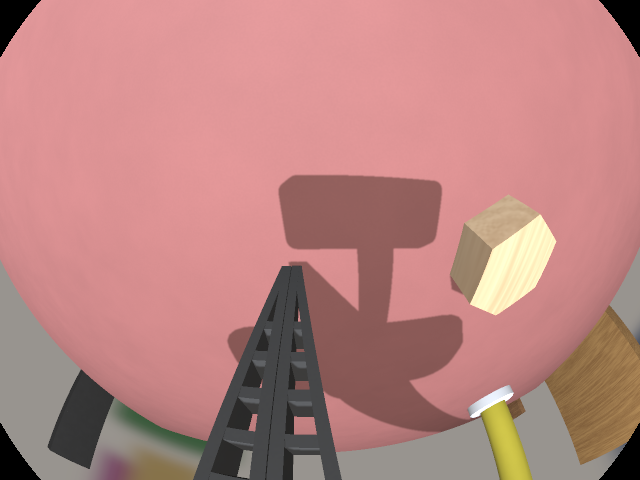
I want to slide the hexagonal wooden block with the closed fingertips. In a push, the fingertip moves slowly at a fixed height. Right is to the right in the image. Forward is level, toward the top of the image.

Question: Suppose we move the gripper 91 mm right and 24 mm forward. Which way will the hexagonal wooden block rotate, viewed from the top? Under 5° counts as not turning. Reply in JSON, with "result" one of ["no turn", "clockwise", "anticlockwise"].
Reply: {"result": "clockwise"}
